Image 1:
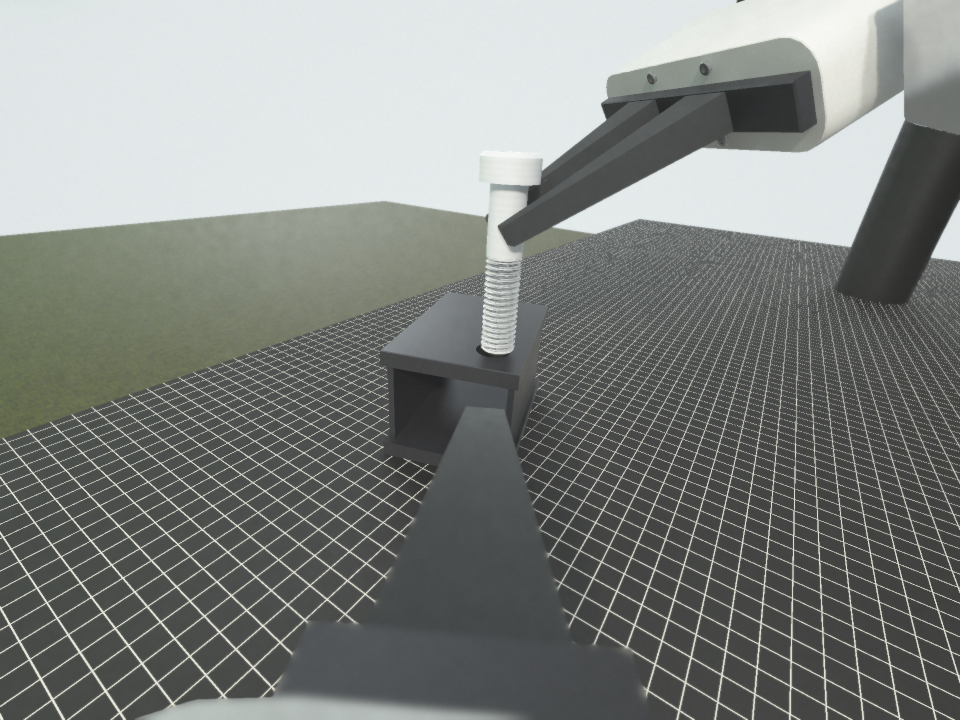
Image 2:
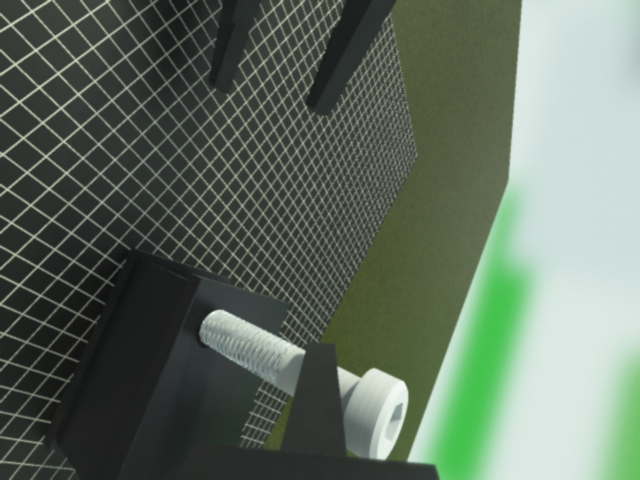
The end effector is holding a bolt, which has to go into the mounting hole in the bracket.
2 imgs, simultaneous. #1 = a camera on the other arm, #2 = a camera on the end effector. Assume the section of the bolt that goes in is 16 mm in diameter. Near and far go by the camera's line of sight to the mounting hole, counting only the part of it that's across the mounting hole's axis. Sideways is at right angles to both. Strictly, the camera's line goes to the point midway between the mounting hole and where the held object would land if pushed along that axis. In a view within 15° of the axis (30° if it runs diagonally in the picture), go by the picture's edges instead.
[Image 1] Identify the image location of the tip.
(497, 347)
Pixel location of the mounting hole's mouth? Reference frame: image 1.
(493, 350)
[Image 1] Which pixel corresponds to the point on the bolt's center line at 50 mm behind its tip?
(505, 240)
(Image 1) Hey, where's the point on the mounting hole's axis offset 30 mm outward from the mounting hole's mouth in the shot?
(498, 289)
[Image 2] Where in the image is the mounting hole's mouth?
(212, 330)
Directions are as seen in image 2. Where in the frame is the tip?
(214, 326)
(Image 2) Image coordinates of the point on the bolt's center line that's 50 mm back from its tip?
(303, 375)
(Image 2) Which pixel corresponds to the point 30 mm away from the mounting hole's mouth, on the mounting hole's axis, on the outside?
(260, 357)
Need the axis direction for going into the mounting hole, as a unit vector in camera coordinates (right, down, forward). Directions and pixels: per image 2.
[-0.80, -0.21, 0.56]
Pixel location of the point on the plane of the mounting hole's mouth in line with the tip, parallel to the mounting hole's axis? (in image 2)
(210, 324)
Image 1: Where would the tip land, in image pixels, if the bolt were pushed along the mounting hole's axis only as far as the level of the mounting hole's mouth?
(497, 352)
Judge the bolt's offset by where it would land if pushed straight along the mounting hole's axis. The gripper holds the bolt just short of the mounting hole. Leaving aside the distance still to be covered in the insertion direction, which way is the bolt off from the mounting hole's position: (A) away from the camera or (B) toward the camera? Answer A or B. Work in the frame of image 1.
B
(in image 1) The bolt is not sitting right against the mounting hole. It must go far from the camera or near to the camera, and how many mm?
Far from the camera, by 3 mm.
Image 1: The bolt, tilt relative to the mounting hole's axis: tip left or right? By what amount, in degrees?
right, 0.6 degrees
